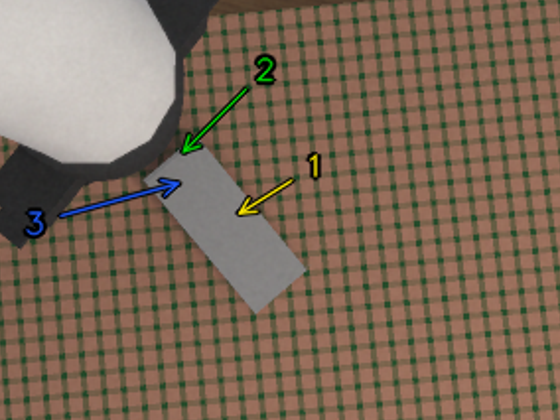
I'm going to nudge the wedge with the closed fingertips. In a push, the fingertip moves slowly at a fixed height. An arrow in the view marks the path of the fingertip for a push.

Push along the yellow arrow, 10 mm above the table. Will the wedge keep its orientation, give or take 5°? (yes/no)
no
